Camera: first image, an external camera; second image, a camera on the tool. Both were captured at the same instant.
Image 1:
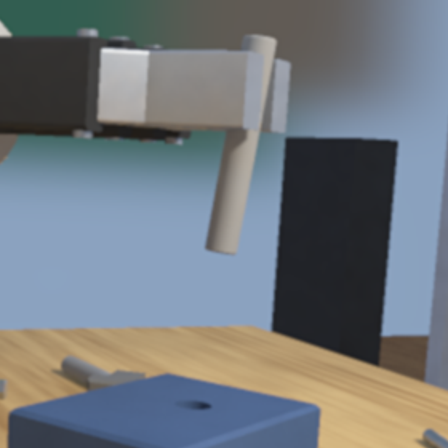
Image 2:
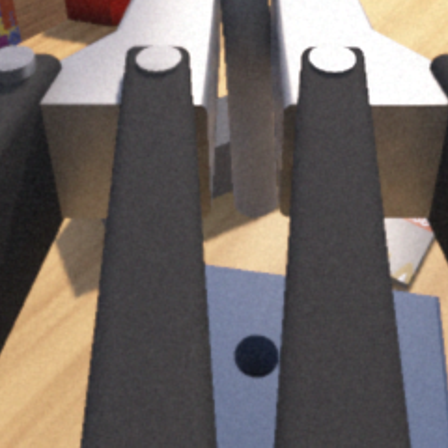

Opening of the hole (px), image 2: (256, 355)
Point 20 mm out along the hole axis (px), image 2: (257, 288)
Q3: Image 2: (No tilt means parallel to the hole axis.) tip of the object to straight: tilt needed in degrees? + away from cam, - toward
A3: +6°
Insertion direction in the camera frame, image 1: [-0.05, 0.99, 0.12]
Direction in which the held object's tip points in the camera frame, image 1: [-0.16, 0.98, 0.13]
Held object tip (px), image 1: (220, 252)
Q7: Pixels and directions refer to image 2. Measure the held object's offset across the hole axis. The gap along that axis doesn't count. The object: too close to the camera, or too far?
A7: Too far
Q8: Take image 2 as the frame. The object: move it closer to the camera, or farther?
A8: Closer
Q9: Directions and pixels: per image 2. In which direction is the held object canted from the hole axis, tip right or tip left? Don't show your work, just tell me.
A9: Right
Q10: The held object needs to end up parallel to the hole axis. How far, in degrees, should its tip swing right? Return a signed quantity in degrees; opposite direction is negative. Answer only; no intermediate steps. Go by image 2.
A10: -3
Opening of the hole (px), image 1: (193, 404)
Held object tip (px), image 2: (255, 203)
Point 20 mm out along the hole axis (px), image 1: (198, 321)
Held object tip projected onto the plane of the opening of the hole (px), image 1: (209, 407)
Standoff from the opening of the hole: 37 mm
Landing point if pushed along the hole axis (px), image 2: (254, 335)
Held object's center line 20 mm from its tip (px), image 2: (250, 104)
